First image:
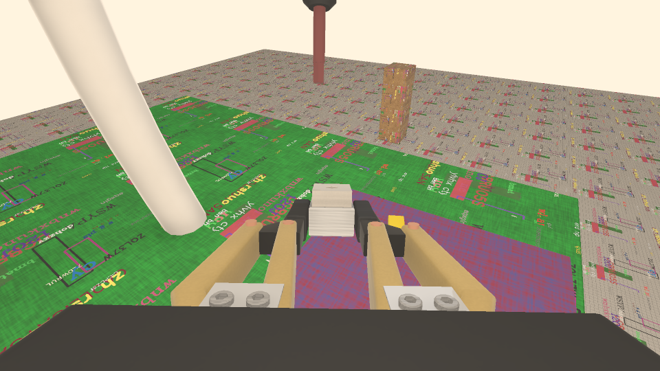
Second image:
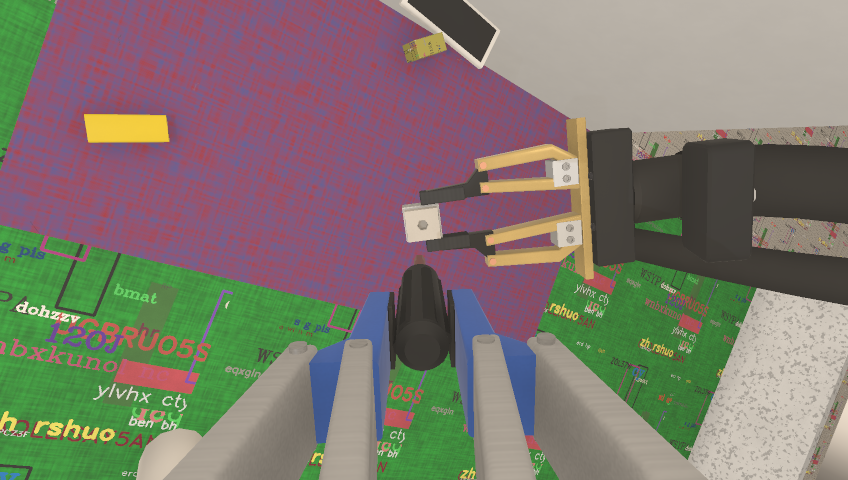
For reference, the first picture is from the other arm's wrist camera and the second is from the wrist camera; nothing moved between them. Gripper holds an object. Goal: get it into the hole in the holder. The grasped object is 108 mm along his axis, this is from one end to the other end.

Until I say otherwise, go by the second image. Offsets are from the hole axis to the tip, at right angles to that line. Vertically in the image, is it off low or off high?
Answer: Low

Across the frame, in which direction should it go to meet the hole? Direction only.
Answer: right

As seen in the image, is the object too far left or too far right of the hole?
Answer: Too far left
